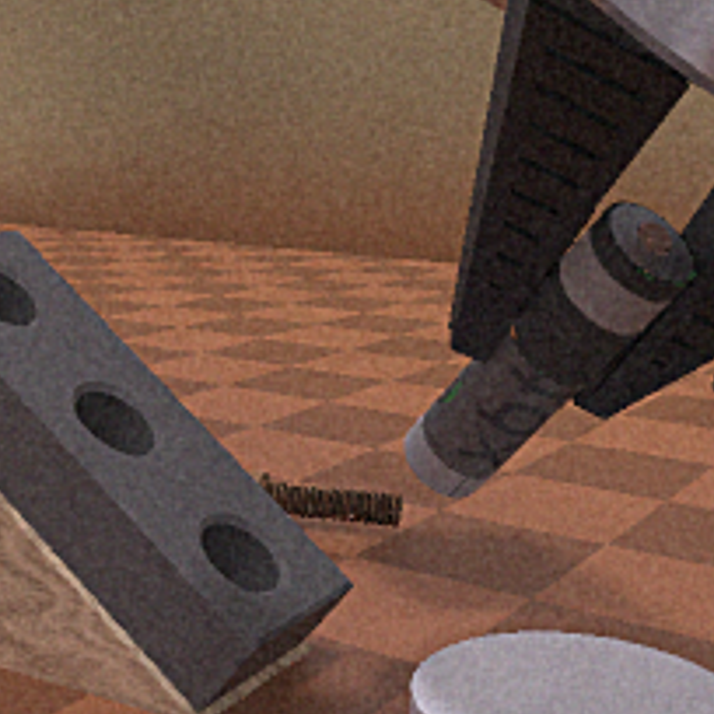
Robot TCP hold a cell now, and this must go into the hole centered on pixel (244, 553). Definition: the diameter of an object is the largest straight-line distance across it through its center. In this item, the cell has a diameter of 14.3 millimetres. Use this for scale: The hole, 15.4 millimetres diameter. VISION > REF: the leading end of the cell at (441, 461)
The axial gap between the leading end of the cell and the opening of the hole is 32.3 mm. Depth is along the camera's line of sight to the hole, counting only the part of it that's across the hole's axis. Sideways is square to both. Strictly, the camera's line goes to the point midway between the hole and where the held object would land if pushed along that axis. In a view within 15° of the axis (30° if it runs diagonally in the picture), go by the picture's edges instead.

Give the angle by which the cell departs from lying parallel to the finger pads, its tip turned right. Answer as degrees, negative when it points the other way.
-1.3
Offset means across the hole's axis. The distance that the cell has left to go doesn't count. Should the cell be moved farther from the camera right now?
No
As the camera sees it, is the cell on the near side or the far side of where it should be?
the far side
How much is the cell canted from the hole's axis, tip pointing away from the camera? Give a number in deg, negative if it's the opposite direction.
14.6
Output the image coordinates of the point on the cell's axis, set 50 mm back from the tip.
(651, 241)
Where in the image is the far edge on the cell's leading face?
(460, 438)
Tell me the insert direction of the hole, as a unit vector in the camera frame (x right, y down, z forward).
[-0.52, 0.62, 0.59]
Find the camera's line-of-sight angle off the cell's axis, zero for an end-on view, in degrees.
49.7°
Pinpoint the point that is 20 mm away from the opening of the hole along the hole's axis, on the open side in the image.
(310, 472)
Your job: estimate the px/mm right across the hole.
6.0
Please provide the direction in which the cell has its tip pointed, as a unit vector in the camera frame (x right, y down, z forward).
[-0.41, 0.48, 0.77]
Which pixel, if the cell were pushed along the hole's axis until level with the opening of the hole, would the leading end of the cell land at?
(327, 589)
